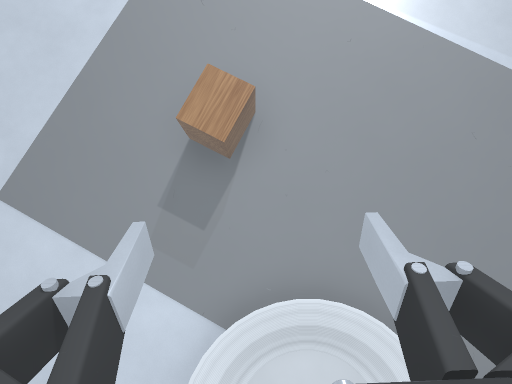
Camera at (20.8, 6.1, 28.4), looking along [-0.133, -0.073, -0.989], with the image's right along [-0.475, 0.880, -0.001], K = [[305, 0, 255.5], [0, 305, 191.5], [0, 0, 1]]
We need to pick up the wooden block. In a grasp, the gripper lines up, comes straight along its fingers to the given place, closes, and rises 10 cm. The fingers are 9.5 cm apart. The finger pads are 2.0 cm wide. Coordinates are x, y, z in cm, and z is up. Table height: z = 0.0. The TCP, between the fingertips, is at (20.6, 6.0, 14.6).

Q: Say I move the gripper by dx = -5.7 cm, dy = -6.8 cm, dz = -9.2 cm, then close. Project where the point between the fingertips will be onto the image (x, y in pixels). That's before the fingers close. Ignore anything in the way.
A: (214, 130)

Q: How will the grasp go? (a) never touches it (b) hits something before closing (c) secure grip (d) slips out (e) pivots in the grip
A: d

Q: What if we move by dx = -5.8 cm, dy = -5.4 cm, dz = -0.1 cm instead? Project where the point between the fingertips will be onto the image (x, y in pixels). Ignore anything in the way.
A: (215, 76)

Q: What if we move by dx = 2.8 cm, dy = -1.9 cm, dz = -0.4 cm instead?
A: (189, 268)

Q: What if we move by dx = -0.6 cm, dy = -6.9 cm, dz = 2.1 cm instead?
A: (111, 137)

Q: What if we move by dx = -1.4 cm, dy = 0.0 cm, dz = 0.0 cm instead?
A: (270, 207)

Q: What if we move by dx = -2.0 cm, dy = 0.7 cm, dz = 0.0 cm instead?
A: (289, 202)

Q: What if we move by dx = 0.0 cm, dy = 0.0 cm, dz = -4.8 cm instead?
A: (256, 235)

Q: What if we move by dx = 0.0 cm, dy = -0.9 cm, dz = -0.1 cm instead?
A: (238, 225)

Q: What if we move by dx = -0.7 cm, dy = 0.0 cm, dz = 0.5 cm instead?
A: (264, 219)
